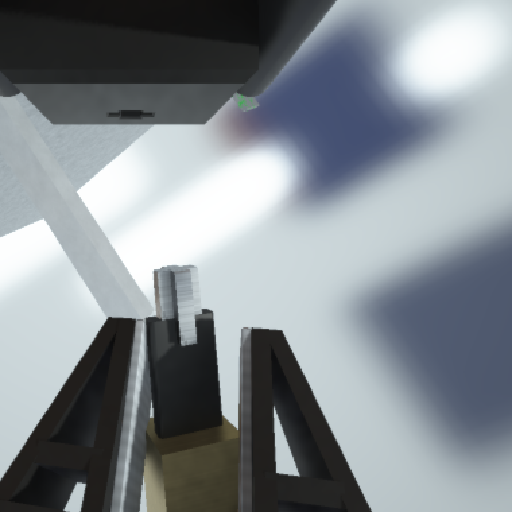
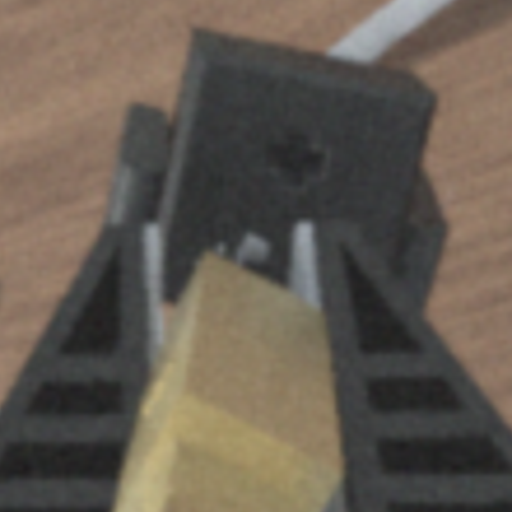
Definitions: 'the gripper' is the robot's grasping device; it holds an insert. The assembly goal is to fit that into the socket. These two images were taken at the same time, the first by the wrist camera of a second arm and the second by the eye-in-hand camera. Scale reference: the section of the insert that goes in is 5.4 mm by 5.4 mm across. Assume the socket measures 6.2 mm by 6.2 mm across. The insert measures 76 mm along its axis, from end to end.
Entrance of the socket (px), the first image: x=130, y=114
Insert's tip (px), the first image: x=174, y=268
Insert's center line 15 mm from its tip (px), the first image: x=185, y=385
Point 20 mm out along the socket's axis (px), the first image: x=130, y=256
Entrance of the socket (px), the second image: x=296, y=160
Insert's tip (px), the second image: x=243, y=263
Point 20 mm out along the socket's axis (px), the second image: x=316, y=211
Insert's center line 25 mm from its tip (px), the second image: x=237, y=349
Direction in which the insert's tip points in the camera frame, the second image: [0.09, -0.16, 0.98]
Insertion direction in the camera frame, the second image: [0.01, -0.20, 0.98]
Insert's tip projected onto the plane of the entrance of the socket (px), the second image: x=232, y=204
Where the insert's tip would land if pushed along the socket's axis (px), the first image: x=174, y=106
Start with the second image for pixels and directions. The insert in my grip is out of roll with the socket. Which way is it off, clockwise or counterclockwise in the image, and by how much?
Clockwise, by 15°.
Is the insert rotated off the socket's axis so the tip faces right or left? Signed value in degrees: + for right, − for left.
4
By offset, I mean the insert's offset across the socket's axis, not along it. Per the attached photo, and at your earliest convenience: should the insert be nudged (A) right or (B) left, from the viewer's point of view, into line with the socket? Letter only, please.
A
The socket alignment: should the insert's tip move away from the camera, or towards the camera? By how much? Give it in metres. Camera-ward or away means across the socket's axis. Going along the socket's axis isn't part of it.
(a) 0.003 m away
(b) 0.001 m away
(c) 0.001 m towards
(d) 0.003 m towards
d
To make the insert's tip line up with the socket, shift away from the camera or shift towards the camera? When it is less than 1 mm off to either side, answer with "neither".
Towards
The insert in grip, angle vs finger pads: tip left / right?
Right
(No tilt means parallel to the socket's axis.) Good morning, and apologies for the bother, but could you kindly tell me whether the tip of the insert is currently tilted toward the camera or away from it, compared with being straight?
Away
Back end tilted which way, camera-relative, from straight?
Toward the camera.
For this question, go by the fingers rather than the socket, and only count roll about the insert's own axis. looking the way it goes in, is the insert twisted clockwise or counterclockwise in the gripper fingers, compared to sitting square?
clockwise
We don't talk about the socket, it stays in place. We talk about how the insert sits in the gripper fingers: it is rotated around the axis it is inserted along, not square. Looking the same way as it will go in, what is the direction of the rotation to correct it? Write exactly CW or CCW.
CCW
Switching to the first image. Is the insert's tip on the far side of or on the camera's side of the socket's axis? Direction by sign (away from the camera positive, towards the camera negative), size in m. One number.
-0.006
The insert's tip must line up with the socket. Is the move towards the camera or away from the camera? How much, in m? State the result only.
0.006 m away
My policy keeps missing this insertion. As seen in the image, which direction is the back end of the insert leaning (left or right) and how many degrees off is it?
Right, 5 degrees
